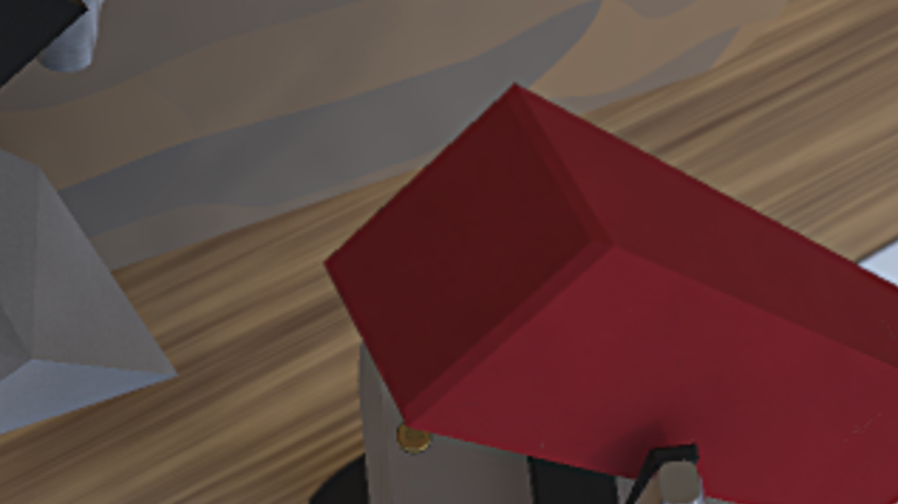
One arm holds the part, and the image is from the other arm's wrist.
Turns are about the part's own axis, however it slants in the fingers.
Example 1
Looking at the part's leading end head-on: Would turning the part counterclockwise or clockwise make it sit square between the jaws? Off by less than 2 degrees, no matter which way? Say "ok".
Clockwise
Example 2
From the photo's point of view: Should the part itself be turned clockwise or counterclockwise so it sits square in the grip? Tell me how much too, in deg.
23 degrees clockwise
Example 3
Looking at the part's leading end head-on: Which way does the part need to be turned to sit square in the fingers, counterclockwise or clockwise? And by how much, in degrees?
23 degrees clockwise
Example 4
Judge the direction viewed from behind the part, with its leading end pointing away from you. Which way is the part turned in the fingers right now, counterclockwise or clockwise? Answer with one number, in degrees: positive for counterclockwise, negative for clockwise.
-23
